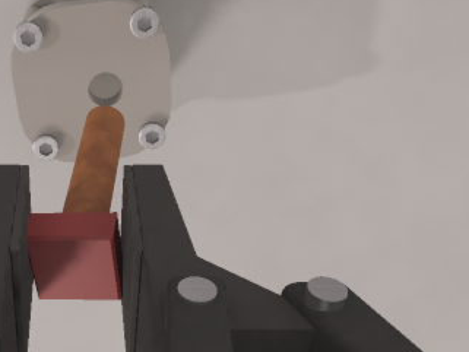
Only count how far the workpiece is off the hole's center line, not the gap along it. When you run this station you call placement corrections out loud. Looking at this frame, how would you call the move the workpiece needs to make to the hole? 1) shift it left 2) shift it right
2
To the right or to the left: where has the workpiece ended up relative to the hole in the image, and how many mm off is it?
To the left, 1 mm
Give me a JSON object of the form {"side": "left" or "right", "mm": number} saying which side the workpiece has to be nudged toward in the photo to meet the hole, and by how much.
{"side": "right", "mm": 1}
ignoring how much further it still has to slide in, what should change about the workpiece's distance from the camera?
make it farther
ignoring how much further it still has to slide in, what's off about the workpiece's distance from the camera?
it's too close
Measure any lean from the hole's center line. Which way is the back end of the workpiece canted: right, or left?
It's canted left.
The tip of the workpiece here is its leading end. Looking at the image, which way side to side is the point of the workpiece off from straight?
Right
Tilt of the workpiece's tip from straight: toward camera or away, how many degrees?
Toward, 10°
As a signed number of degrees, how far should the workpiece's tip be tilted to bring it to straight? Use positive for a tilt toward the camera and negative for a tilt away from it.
-10°
